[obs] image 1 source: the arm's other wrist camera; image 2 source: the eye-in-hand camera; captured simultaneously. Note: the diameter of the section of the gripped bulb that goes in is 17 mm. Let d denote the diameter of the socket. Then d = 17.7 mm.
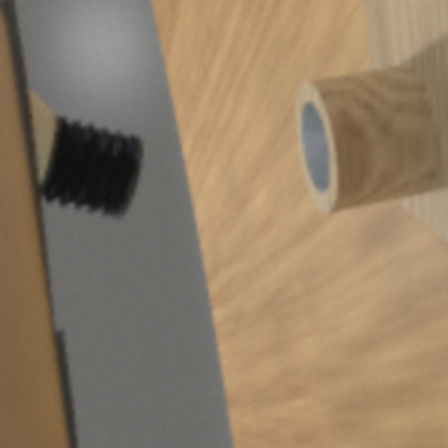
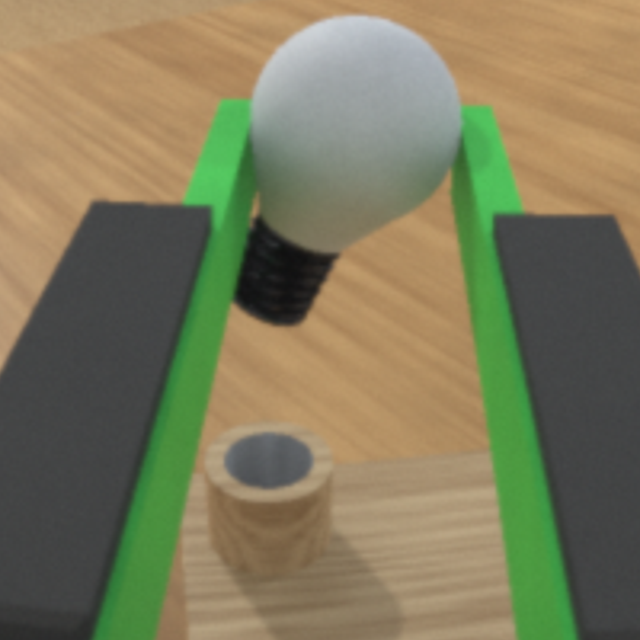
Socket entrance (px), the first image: [315, 147]
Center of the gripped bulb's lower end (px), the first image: [128, 178]
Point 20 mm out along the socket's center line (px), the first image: [214, 165]
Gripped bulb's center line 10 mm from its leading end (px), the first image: [78, 165]
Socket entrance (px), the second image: [268, 460]
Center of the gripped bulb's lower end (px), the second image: [263, 300]
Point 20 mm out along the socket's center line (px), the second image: [267, 378]
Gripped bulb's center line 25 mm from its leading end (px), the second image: [322, 186]
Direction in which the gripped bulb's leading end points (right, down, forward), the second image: [-0.42, 0.86, 0.30]
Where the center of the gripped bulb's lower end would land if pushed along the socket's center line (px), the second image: [265, 453]
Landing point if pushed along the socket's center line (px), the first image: [312, 146]
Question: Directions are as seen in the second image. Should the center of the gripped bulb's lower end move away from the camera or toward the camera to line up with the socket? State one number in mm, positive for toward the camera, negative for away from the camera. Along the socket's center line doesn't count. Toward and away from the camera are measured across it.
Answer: 2.2
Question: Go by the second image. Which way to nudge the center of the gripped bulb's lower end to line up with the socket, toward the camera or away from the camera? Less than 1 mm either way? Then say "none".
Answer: Toward
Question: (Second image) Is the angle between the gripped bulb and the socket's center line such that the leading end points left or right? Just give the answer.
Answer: Left
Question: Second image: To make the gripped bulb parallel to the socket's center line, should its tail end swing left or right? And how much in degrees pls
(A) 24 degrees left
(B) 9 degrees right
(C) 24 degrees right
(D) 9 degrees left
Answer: A
